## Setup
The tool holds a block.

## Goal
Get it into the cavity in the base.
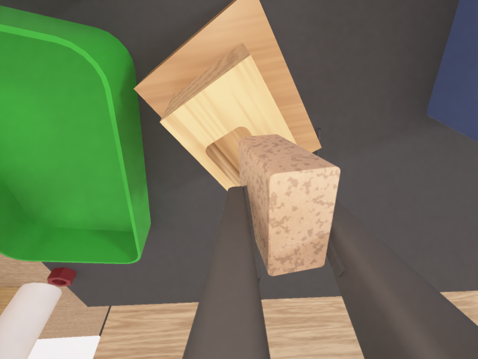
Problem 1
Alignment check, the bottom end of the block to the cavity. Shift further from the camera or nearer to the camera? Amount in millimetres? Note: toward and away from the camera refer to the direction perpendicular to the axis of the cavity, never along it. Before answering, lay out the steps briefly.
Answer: Leading end at (258, 171), cavity at (243, 164)
Gap along the axis ≈ 10.5 mm
Pushed straight in, it lands at (255, 157)
Its miss has a component of 4.2 px nearer to the camera
Scale that way ≈ 1.67 px/mm
Offset = 4.2 / 1.67 = 2.5 mm
Final answer: 2.5 mm further

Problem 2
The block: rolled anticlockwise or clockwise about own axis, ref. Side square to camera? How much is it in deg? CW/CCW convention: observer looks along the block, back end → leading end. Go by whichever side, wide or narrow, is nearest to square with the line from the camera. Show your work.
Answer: Across its leading end, its midline runs from (240, 173) to (276, 169)
Square to the camera, that would run from (244, 182) to (273, 159)
So it's rolled about 34° clockwise
Final answer: 34° clockwise

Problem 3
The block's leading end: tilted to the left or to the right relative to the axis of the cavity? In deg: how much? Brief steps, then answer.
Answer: Leading end at (258, 171)
30 mm back along its center line: (285, 205)
If it were straight, that would be at (272, 228)
The difference has a component of 15.7 px to the right
At about 3.18 px/mm, that's 15.7 / 3.18 = 4.9 mm
Its back end leans asin(4.9 / 30) = 9° that way, so its leading end points to the left
Final answer: 9° left

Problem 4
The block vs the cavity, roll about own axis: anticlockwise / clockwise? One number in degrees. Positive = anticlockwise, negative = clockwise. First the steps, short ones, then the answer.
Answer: Across its leading end, its midline runs from (240, 173) to (276, 169)
Matched to the cavity, that would run from (243, 182) to (274, 160)
So it's rolled about 32° clockwise
Final answer: -32

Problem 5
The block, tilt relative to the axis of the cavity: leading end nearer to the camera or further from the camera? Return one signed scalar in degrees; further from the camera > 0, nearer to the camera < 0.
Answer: +16

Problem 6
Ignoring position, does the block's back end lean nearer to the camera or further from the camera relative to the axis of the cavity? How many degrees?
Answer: 16° nearer
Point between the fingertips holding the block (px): (273, 187)
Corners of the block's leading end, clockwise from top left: (238, 138), (277, 134), (275, 199), (241, 203)
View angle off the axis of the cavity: 37°
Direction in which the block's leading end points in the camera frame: [-0.18, -0.39, 0.90]
